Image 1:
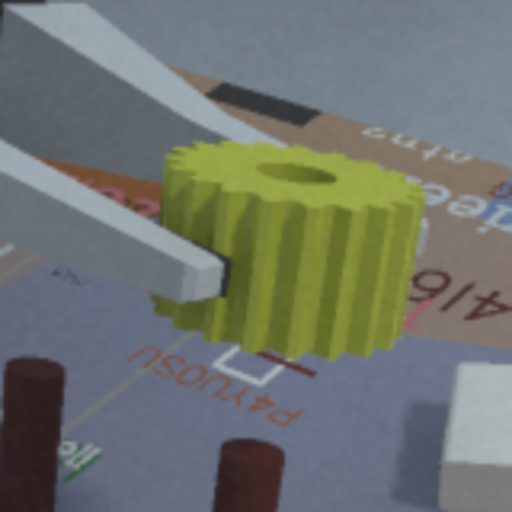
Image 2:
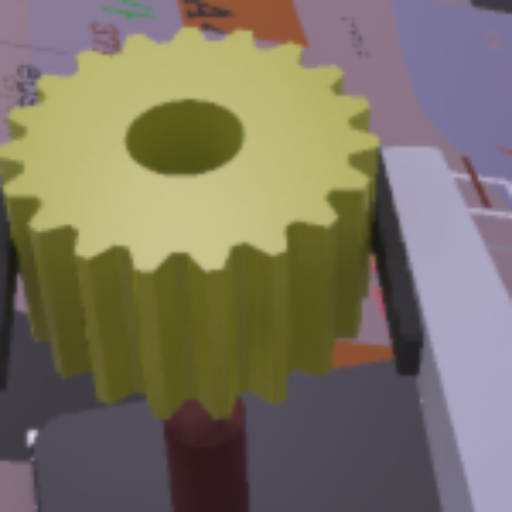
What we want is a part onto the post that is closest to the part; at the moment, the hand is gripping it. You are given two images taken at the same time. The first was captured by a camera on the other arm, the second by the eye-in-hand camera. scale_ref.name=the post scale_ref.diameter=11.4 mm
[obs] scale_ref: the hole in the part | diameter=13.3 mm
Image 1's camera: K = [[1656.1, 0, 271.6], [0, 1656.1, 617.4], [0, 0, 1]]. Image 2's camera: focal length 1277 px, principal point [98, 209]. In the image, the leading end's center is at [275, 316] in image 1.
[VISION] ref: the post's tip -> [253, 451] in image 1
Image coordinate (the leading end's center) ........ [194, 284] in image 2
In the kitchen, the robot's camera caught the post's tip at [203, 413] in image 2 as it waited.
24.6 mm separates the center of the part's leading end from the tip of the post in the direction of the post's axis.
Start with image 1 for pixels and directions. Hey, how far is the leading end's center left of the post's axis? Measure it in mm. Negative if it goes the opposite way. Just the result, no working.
-1
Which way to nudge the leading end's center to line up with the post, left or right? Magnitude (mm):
1 mm left
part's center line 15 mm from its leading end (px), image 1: [288, 227]
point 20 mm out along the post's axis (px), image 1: [268, 340]
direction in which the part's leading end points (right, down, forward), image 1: [-0.14, 0.88, 0.46]
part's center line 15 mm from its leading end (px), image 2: [188, 194]
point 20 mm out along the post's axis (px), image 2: [196, 314]
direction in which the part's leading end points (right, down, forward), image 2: [0.10, 0.73, 0.68]
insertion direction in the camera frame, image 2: [0.10, 0.73, 0.68]
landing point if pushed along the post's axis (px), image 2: [203, 408]
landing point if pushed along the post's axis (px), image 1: [256, 452]
